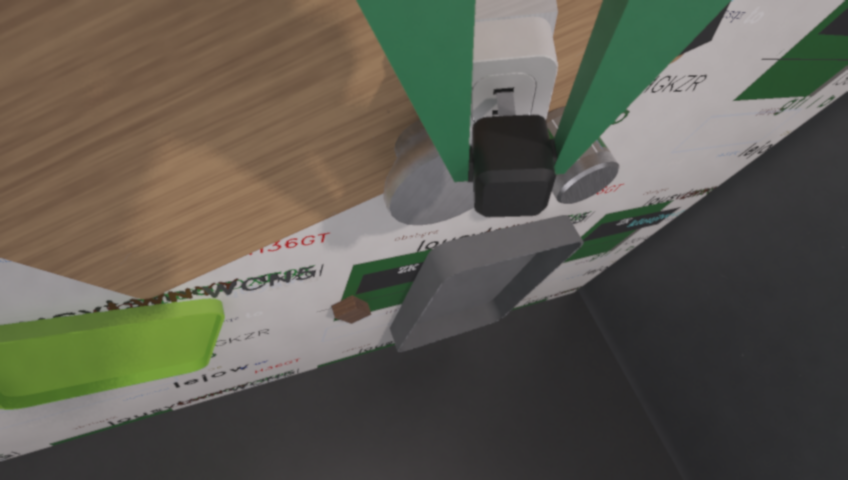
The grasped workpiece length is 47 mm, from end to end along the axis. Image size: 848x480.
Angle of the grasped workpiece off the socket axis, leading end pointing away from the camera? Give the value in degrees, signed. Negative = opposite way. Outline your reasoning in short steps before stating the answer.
Leading end at (503, 105)
30 mm back along its center line: (509, 163)
If it were straight, that would be at (510, 168)
The difference has a component of 4.7 px toward the camera
At about 1.43 px/mm, that's 4.7 / 1.43 = 3.3 mm
Its tail end leans asin(3.3 / 30) = 6° that way, so its leading end points away from the camera
Answer: 6

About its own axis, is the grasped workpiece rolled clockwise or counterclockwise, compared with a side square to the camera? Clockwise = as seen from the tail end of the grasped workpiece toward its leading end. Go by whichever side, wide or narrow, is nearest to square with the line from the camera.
Clockwise

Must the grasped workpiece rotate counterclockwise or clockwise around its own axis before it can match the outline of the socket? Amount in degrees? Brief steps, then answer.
Across its leading end, its midline runs from (495, 105) to (511, 105)
Matched to the socket, that would run from (495, 106) to (511, 105)
So it's rolled about 1° clockwise
Answer: 1° counterclockwise
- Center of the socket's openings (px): (502, 101)
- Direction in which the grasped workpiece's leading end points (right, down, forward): [0.01, -0.87, 0.49]
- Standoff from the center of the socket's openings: 2.9 mm
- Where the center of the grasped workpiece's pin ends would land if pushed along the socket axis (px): (502, 99)
